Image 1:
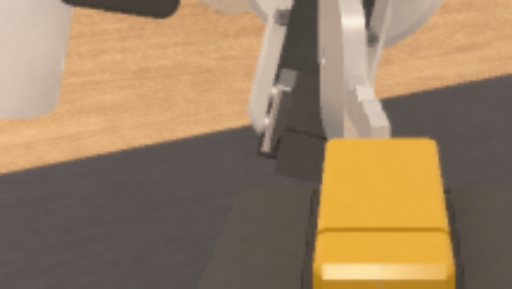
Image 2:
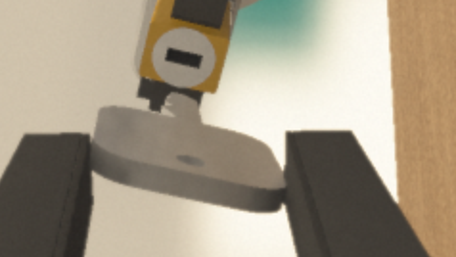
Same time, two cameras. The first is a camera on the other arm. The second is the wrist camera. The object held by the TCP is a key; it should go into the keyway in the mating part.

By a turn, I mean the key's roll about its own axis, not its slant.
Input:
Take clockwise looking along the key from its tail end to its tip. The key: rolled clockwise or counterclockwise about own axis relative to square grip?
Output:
clockwise
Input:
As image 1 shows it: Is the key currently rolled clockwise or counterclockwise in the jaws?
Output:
counterclockwise
